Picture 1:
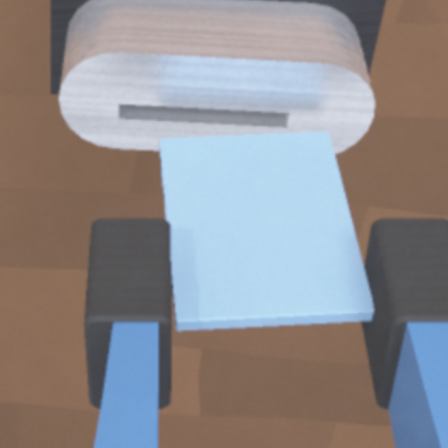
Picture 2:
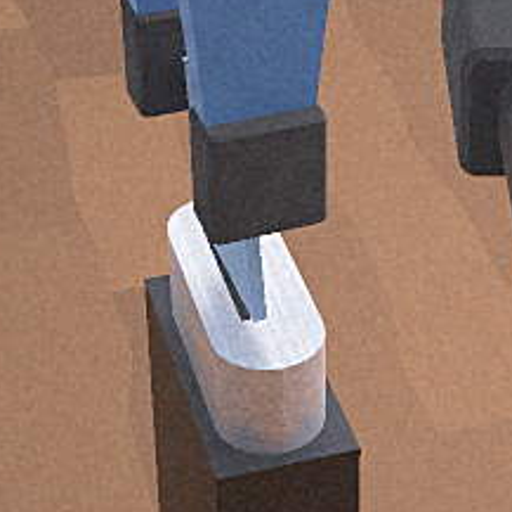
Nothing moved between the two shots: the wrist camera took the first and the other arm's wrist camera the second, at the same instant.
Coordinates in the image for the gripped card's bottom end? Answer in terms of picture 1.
(243, 139)
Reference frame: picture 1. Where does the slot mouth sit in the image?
(203, 115)
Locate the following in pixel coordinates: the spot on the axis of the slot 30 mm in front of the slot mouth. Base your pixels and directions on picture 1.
(210, 264)
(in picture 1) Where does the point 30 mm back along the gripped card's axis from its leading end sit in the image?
(273, 308)
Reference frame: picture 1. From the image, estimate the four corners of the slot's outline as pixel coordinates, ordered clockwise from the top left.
(119, 103), (289, 113), (286, 127), (118, 118)
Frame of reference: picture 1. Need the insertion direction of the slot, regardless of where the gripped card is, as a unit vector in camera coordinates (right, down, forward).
[0.00, -0.64, 0.77]
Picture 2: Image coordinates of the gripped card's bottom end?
(234, 270)
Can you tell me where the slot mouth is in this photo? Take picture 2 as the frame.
(229, 271)
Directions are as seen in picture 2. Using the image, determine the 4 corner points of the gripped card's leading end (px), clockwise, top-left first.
(203, 225), (216, 221), (267, 319), (253, 323)
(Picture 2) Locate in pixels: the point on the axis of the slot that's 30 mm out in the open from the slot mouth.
(223, 105)
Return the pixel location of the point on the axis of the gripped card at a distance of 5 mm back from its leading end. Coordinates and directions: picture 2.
(231, 245)
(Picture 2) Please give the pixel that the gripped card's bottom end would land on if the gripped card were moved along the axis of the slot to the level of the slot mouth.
(235, 293)
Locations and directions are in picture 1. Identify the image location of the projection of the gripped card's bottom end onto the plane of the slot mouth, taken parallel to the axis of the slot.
(242, 121)
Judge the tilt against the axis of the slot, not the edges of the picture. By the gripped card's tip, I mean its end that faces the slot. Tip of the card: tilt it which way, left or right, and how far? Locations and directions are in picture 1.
3° to the right
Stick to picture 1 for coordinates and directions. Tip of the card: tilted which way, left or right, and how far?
3° to the left
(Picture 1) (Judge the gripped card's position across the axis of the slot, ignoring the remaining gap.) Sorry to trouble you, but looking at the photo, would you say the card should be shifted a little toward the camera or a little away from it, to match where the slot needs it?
toward
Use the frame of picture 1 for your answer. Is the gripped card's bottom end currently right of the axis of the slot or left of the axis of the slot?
right
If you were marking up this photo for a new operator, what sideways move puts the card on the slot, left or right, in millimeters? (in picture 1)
Left, 5.5 mm
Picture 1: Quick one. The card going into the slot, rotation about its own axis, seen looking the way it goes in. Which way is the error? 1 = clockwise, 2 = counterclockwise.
2
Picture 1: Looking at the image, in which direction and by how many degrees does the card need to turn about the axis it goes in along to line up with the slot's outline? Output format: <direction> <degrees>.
clockwise 4
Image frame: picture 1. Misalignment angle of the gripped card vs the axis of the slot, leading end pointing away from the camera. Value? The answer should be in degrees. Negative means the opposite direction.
-5
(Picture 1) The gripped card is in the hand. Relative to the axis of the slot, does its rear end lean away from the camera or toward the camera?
away
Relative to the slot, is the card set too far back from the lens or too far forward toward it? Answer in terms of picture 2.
Too far forward toward the lens, 5.6 mm.
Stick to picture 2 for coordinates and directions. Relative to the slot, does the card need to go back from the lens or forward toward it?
Back from the lens, 5.6 mm.
